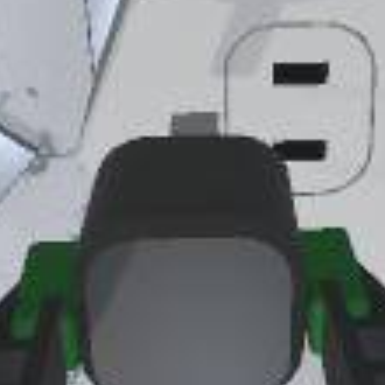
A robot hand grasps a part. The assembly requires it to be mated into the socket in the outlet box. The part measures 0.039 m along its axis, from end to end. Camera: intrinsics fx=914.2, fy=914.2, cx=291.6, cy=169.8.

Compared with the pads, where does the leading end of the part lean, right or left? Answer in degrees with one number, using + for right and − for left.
2

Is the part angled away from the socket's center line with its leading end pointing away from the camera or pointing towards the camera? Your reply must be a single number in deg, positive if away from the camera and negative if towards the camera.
1

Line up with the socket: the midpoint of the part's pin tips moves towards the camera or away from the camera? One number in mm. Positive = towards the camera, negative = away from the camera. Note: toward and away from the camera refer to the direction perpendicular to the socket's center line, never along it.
-2

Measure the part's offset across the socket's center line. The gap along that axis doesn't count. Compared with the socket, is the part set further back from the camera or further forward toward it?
Further forward

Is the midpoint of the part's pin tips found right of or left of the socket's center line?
left

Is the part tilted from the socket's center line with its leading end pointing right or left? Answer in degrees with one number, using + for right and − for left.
1

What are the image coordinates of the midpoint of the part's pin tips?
(197, 160)

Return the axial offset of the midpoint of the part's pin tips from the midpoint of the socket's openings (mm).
15

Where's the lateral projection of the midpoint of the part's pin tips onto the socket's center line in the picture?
(312, 156)

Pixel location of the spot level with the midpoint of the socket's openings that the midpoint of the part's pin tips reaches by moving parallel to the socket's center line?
(196, 116)

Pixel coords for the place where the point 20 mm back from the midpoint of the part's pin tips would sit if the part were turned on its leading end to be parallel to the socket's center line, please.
(199, 234)
